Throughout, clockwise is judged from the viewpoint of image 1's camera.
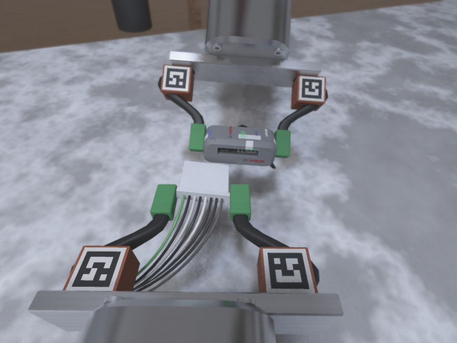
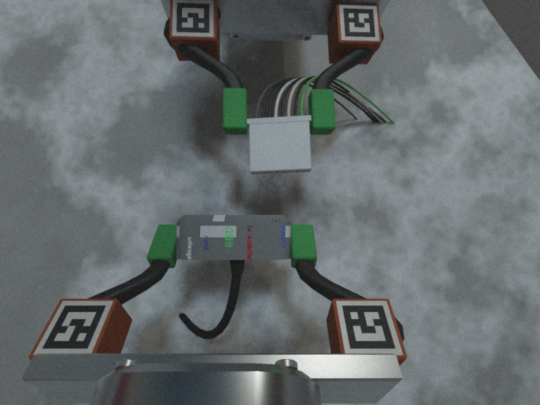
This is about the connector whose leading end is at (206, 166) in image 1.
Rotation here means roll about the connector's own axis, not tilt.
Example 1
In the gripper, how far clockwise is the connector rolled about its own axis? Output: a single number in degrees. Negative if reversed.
9
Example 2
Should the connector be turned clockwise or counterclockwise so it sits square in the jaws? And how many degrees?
9 deg counterclockwise
